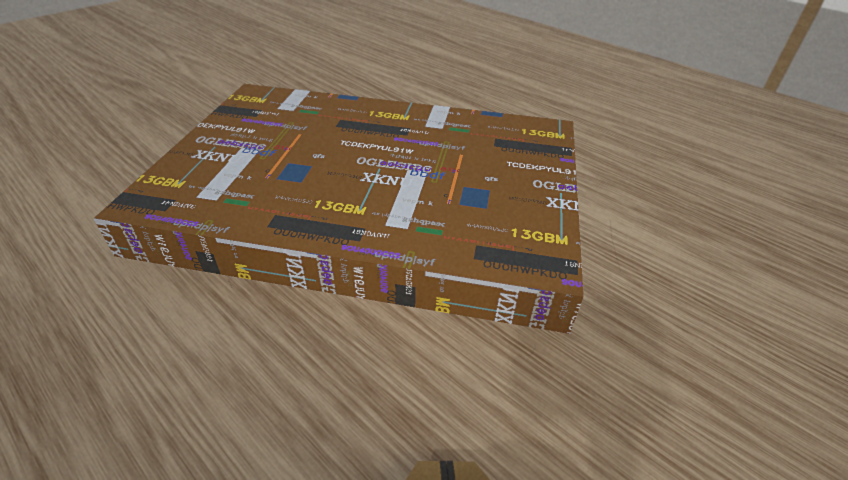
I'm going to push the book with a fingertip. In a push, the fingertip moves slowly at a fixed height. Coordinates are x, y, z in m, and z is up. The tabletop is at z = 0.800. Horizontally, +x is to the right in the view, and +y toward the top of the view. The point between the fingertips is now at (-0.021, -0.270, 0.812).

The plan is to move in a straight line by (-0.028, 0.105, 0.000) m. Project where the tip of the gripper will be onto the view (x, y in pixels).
(378, 239)

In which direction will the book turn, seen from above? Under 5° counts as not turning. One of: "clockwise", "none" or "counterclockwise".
none
